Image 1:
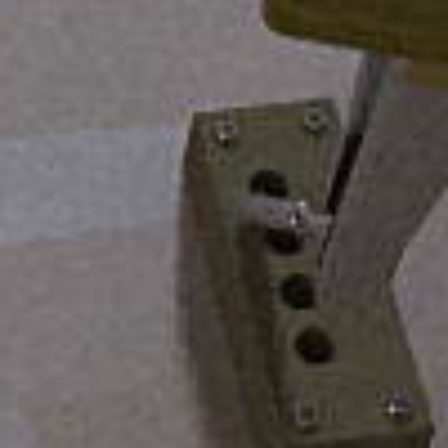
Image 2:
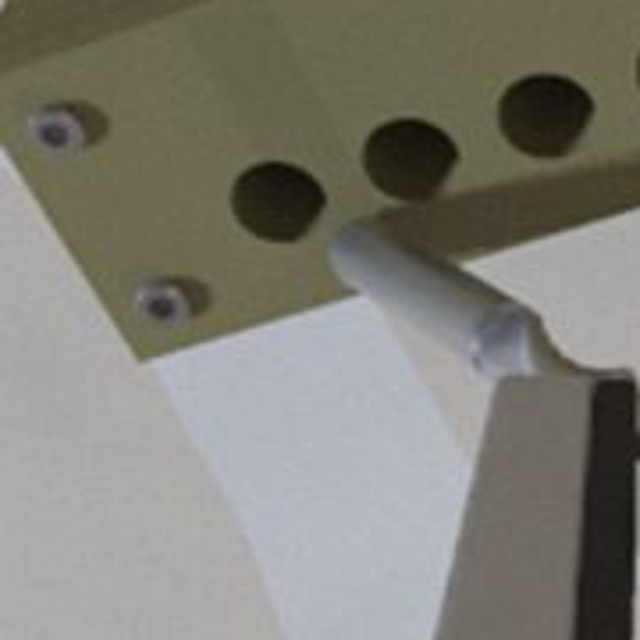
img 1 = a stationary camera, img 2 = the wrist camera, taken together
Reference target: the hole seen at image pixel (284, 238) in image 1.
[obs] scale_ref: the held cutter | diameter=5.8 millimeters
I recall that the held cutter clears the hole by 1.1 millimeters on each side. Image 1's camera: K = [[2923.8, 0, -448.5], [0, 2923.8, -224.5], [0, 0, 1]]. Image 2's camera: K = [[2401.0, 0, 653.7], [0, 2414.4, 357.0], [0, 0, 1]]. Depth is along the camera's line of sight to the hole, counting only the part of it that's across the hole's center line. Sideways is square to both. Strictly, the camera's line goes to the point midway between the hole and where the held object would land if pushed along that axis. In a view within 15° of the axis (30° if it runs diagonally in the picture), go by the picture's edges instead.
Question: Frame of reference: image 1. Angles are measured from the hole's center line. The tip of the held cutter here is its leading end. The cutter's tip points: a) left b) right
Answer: a

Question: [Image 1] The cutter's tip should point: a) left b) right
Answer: b

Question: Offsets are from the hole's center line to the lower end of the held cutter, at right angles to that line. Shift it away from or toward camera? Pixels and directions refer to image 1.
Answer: Toward

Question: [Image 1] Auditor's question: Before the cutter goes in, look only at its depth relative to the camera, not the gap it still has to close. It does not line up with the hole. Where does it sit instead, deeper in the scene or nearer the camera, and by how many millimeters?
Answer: Deeper in the scene, 3 mm

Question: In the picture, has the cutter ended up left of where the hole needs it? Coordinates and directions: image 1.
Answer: Yes

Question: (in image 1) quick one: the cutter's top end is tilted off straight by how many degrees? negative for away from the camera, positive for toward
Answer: +28°
